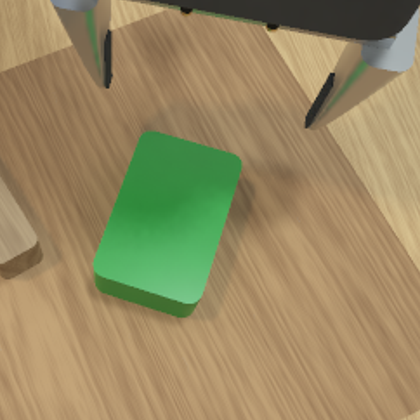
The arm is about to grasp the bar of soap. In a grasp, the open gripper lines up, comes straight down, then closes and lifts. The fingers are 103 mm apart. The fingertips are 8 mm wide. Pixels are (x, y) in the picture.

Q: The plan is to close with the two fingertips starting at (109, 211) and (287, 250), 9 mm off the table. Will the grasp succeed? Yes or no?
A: Yes
